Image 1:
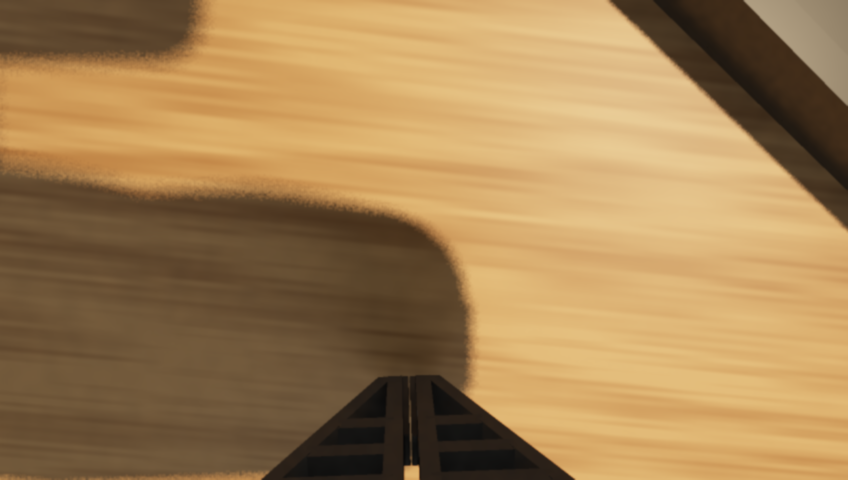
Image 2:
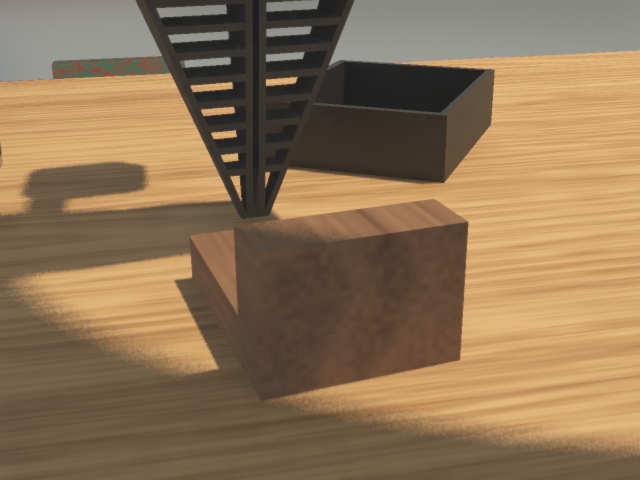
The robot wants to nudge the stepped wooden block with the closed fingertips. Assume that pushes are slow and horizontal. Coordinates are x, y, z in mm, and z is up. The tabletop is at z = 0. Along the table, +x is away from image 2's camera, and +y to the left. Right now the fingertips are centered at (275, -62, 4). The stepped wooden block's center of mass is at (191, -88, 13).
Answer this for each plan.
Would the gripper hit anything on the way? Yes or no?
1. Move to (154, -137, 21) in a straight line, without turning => Yes
